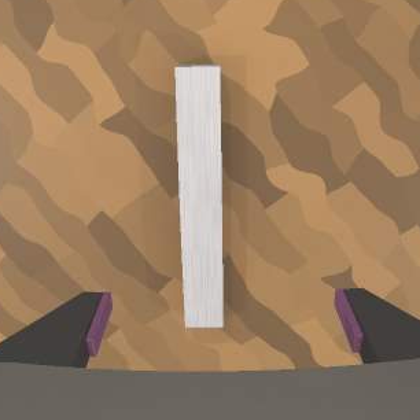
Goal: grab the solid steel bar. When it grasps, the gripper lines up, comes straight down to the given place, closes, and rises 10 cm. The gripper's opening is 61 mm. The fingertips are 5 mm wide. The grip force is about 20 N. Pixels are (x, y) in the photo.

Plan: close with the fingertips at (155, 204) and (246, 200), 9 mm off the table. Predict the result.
It's held firmly, and lifts cleanly.
